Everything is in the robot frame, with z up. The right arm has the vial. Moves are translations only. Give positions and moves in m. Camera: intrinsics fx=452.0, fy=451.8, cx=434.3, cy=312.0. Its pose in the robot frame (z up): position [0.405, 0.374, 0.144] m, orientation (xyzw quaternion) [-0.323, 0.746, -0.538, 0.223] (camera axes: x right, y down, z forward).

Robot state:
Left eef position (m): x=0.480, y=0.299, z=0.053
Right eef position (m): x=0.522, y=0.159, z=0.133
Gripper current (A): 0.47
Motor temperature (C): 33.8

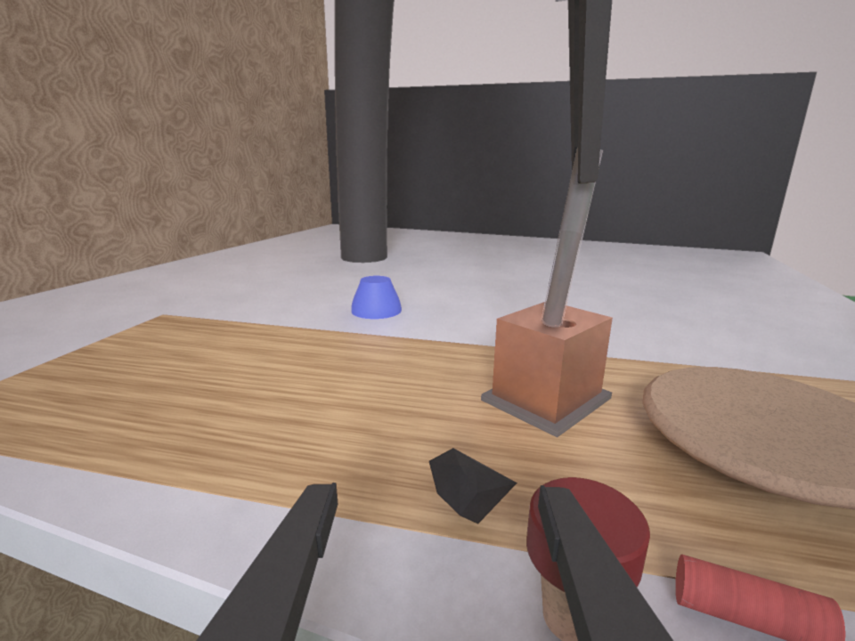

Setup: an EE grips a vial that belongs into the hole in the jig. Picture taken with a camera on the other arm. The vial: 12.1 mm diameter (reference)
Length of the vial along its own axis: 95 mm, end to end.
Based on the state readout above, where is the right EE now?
x=0.522, y=0.159, z=0.133
